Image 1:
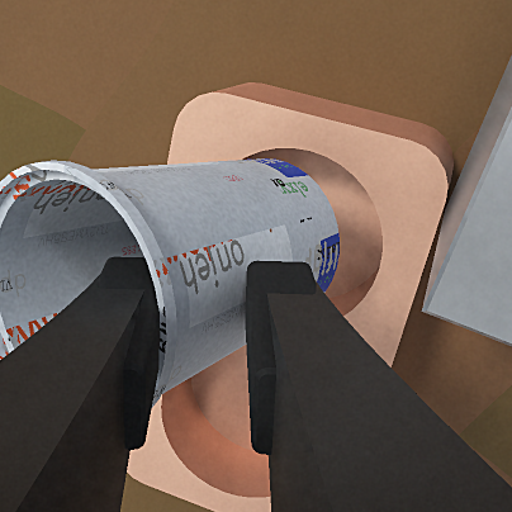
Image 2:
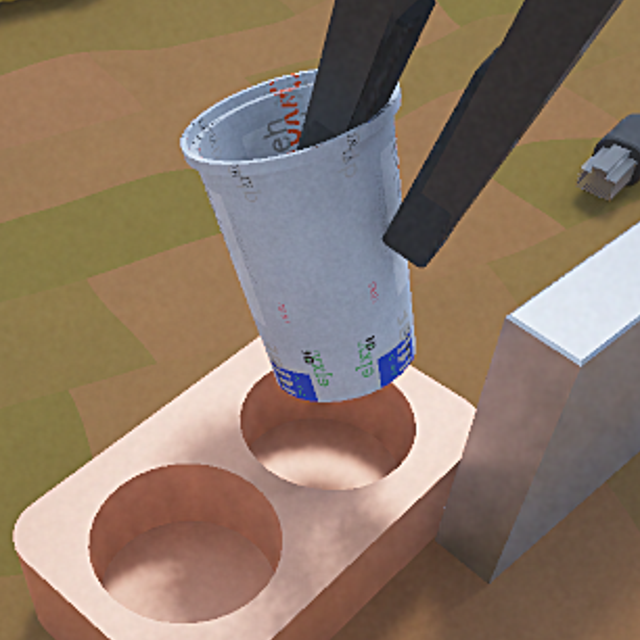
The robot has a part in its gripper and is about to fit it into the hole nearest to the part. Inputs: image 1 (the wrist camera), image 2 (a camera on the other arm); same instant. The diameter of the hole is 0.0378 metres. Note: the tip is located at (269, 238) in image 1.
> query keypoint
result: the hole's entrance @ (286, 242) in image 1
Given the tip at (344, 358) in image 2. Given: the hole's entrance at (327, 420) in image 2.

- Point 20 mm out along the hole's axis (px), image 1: (261, 269)
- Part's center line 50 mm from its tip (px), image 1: (66, 301)
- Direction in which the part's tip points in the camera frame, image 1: [0.63, -0.22, 0.75]
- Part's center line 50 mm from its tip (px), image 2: (289, 119)
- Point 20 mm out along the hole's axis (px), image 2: (336, 353)
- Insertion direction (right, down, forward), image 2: [-0.01, 0.60, 0.80]
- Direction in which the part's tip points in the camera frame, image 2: [0.26, 0.73, 0.63]
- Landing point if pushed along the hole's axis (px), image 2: (337, 406)
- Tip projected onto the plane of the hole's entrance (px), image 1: (287, 220)
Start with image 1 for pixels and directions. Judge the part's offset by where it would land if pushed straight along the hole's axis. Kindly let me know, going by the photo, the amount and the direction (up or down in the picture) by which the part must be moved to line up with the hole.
Down, 5 mm
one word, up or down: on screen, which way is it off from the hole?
up
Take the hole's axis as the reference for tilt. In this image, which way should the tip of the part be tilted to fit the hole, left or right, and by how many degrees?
Left, 20 degrees
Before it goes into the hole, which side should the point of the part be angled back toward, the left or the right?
It should be angled back toward the left.
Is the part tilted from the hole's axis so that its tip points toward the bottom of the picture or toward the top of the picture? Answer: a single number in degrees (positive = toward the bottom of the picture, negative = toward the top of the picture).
2
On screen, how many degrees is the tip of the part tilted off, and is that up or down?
2°, down
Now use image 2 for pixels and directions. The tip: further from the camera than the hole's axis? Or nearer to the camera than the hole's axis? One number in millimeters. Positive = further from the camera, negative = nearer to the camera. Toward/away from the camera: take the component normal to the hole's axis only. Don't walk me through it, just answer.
4
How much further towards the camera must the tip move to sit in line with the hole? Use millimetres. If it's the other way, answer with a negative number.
4
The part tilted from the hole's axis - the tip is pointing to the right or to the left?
Right
